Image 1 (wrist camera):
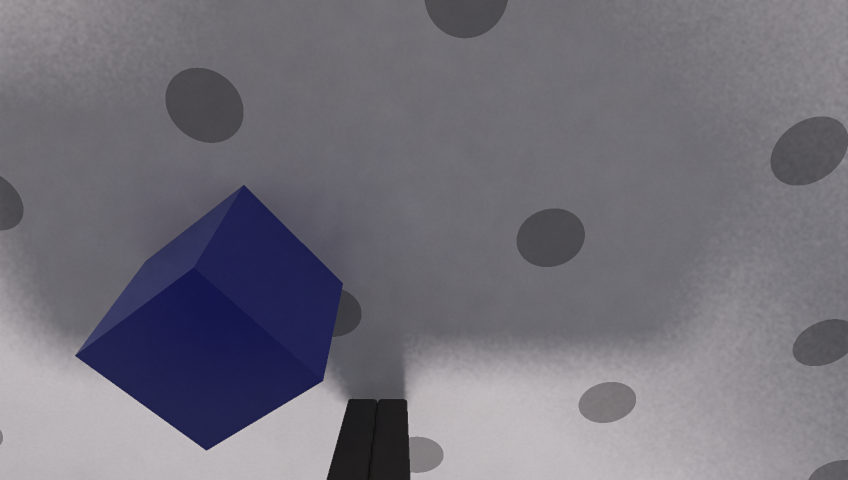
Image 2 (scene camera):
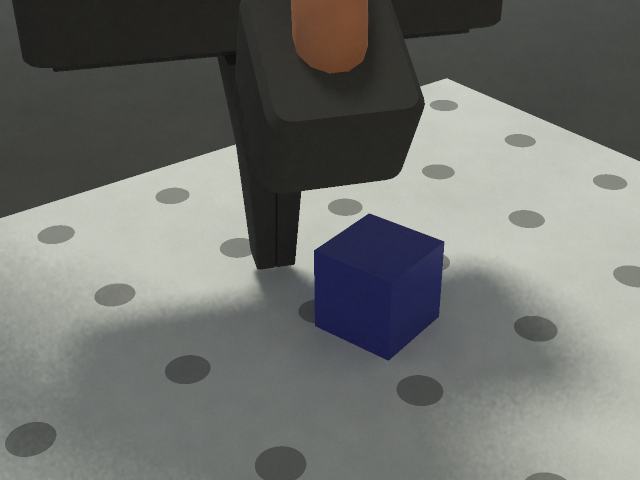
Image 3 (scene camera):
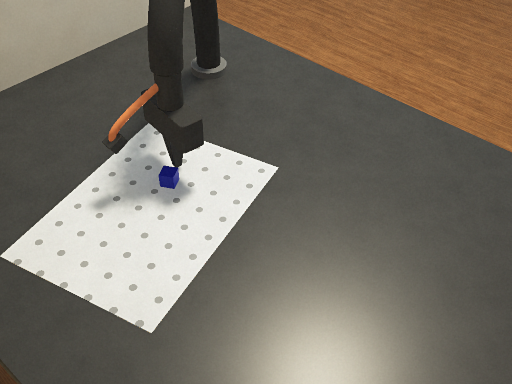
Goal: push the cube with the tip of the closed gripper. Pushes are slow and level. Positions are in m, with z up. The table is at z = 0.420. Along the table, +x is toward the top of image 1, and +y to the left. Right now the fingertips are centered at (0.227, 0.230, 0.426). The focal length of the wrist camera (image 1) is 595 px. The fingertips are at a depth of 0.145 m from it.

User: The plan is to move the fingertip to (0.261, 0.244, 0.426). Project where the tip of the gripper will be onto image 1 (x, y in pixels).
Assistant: (307, 303)

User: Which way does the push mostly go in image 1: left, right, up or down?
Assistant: up

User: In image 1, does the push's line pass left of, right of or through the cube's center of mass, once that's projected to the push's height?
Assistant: Right of it

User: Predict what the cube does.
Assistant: It slides, and turns counterclockwise by about 35° (seen from above).
